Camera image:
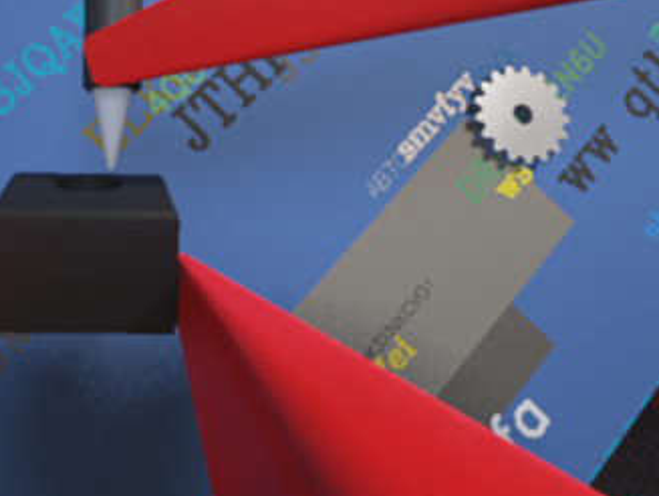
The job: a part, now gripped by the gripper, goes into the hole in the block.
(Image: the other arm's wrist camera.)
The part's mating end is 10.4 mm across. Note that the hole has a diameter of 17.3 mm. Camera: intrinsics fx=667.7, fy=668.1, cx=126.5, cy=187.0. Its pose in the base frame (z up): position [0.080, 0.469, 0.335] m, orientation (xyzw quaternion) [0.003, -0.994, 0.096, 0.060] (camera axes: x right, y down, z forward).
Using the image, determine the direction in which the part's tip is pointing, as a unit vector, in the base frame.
[0.00, 0.99, -0.16]

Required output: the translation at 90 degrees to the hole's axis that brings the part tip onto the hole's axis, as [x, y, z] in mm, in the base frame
[6.0, 1.9, 3.9]

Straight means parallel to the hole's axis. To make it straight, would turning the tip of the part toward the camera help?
No

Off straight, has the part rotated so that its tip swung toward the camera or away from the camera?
Toward the camera

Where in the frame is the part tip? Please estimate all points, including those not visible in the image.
[110, 168]

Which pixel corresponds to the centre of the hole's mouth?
[87, 183]

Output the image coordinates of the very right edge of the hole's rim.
[123, 183]

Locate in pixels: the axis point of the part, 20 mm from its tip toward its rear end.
[112, 87]

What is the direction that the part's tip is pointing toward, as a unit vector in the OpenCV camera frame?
[-0.02, 1.00, -0.03]

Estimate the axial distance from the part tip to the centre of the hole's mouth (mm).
2.8 mm

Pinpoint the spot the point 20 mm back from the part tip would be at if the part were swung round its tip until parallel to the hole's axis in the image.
[112, 86]

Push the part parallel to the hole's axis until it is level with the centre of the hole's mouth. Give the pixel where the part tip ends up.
[110, 179]

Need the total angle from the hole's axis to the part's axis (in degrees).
15 degrees
